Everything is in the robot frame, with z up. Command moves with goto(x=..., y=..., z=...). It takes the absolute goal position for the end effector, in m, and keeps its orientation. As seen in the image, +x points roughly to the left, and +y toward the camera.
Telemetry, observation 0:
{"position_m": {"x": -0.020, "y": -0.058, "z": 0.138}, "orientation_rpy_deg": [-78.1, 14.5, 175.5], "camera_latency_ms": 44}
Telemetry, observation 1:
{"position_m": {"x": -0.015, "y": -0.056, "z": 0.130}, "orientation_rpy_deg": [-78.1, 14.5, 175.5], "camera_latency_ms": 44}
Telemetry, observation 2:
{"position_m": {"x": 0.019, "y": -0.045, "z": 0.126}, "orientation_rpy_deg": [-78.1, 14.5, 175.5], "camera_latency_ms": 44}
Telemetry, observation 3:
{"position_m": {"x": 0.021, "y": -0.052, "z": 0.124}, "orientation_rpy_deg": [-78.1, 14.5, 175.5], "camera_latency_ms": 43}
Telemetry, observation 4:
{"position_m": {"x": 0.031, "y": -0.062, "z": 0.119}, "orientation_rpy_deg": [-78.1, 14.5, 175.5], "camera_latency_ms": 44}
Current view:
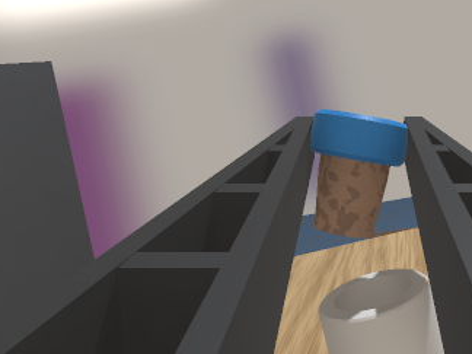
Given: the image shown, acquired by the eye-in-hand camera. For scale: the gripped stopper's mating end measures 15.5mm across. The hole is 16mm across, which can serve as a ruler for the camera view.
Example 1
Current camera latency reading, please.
44 ms
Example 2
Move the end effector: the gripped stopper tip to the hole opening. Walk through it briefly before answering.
Now at {"x": 0.031, "y": -0.062, "z": 0.119}
Move by {"x": -0.003, "y": 0.009, "z": -0.011}
x: 0.031 - 0.003 = 0.028
y: -0.062 + 0.009 = -0.053
z: 0.119 - 0.011 = 0.108
=> goto(x=0.028, y=-0.053, z=0.108)
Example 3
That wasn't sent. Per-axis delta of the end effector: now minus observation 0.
{"x": 0.051, "y": -0.004, "z": -0.019}
